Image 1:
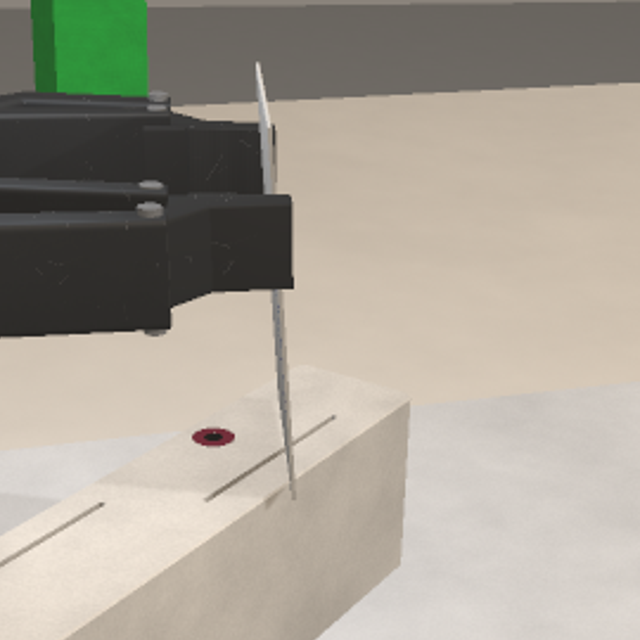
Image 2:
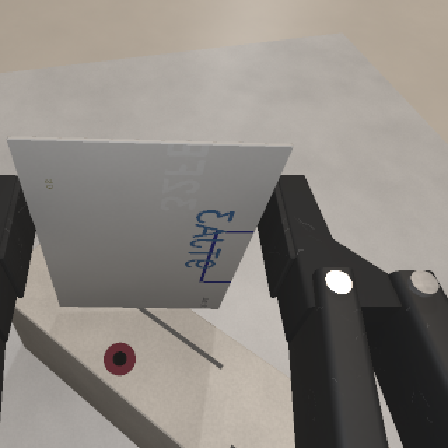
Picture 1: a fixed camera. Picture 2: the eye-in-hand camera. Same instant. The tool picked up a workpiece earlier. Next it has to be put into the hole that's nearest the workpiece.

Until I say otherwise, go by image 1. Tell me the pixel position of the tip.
x=286, y=444
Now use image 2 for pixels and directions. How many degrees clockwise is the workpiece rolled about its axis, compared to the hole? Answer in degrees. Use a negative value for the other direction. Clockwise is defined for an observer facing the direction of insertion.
-37
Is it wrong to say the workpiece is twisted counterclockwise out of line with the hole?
No
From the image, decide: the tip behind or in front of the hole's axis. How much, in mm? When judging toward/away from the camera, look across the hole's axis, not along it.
Behind, 3 mm
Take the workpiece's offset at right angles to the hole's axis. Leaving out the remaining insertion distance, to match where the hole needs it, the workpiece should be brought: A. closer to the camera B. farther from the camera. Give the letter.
A
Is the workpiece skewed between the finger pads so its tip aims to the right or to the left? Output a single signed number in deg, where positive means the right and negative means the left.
-2
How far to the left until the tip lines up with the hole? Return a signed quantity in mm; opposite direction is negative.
-4
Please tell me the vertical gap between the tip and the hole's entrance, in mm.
1 mm
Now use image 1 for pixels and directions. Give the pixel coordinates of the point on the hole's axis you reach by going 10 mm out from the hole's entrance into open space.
x=274, y=418
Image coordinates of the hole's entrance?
x=274, y=455
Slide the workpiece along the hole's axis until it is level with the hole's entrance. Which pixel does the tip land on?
x=286, y=447
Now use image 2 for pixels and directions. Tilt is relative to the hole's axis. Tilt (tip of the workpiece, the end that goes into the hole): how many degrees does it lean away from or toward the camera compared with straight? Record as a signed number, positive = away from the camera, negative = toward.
4°
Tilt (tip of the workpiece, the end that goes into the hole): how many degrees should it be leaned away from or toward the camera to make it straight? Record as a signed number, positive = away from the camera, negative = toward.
-4°
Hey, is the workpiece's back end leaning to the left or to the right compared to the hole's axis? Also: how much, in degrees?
Right, 1 degree
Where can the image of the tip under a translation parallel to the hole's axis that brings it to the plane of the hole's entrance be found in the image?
x=139, y=307
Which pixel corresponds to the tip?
x=139, y=306
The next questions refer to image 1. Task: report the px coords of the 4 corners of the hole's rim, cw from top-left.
x=203, y=498, x=330, y=416, x=336, y=417, x=209, y=500
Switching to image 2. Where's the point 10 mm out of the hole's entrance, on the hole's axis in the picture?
x=153, y=303
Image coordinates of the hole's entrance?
x=152, y=316
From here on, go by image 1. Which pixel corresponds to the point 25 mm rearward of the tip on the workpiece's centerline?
x=280, y=350
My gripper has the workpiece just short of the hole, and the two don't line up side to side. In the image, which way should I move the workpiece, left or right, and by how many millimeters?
Left, 3 mm
